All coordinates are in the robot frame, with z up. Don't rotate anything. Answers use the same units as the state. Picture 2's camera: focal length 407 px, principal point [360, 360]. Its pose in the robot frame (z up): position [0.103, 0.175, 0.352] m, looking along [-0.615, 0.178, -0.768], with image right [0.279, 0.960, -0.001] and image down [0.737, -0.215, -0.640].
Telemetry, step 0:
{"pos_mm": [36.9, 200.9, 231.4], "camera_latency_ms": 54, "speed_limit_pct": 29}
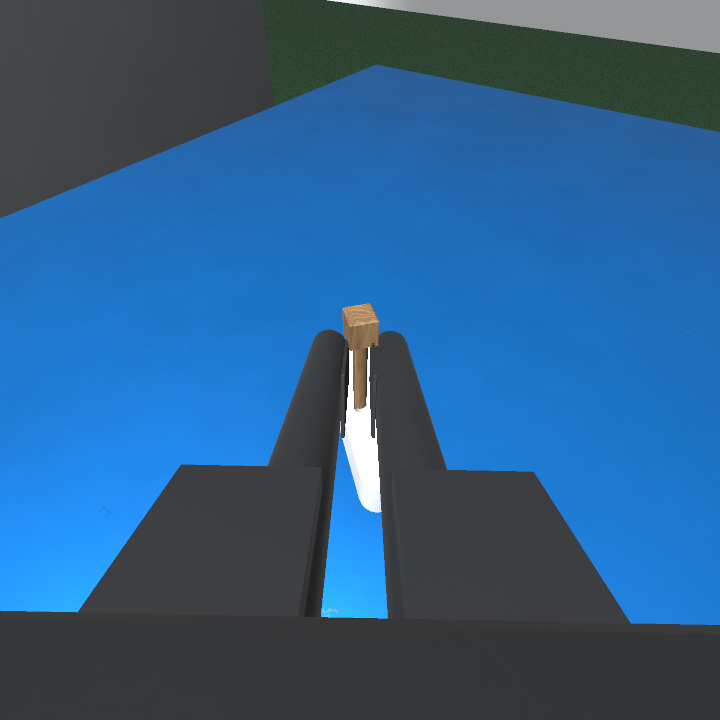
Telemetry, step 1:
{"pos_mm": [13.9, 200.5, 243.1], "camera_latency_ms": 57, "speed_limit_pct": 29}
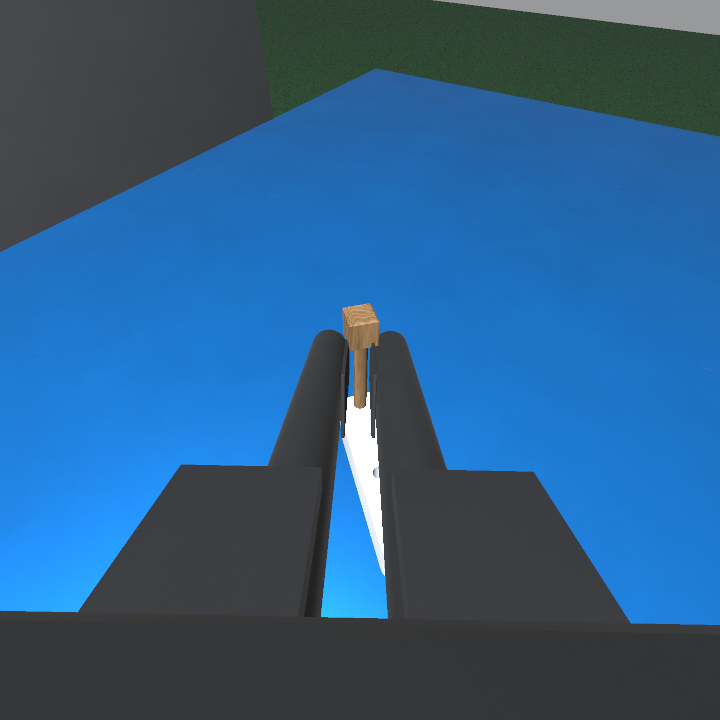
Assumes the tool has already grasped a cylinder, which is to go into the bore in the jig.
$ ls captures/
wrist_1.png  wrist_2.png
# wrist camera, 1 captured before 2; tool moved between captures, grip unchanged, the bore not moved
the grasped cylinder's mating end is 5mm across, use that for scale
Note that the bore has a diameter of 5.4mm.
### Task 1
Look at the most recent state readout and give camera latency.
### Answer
57 ms

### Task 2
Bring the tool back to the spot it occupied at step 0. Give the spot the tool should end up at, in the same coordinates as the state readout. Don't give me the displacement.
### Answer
[36.9, 200.9, 231.4]
